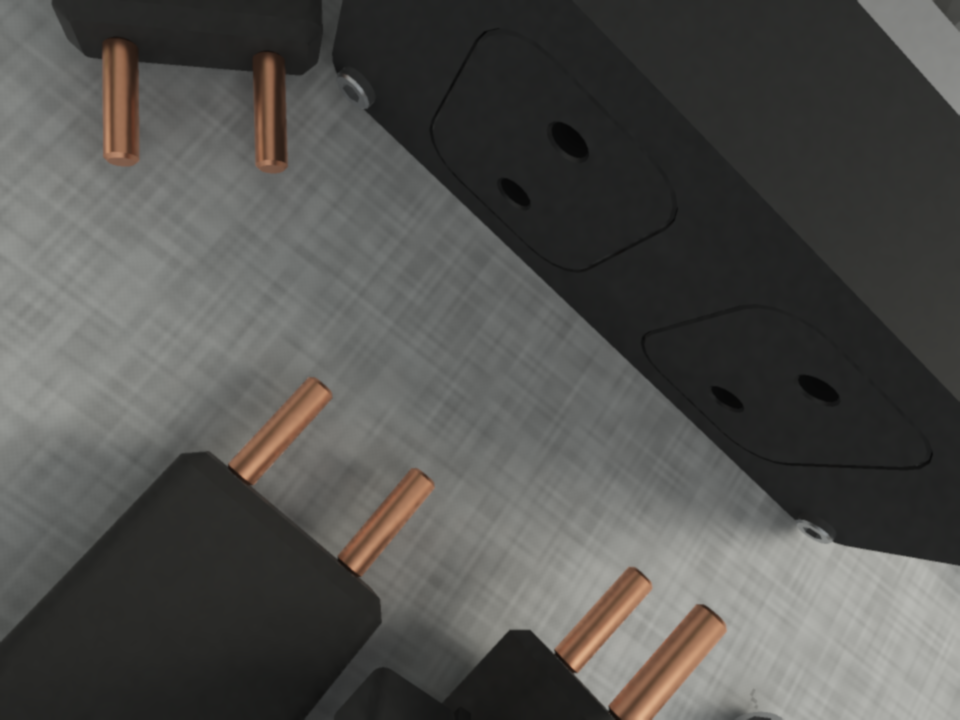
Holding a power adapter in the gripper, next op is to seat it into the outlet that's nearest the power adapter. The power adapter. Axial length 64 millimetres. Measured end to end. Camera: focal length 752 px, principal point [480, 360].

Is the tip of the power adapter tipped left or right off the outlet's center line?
right
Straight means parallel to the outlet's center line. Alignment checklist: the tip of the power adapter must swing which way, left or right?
left
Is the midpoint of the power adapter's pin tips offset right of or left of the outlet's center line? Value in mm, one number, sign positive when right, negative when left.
4.4
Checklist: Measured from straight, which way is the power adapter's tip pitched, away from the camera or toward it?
The tip is pitched 2° toward the camera.
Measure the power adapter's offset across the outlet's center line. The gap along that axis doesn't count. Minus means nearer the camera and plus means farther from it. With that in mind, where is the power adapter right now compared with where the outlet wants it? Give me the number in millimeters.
+3.0 mm
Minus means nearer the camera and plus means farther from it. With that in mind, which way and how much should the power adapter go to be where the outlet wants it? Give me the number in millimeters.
-3.0 mm
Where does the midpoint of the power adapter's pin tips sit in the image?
[675, 593]
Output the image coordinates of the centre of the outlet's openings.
[766, 395]
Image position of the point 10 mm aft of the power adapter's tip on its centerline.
[622, 652]
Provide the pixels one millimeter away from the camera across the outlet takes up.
3.3
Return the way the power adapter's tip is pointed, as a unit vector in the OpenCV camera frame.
[0.70, -0.69, 0.19]
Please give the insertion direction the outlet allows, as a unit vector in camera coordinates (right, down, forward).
[0.62, -0.74, 0.27]
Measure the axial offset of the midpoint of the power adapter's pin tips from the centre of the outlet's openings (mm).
29.0
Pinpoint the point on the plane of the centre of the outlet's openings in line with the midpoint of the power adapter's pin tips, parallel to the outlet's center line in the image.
[790, 421]
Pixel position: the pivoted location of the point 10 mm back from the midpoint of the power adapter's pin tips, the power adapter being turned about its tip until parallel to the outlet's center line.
[630, 658]
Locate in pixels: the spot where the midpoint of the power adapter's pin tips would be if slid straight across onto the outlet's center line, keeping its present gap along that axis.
[647, 567]
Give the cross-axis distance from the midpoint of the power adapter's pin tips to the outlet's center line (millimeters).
5.4
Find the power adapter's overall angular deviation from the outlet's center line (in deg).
7
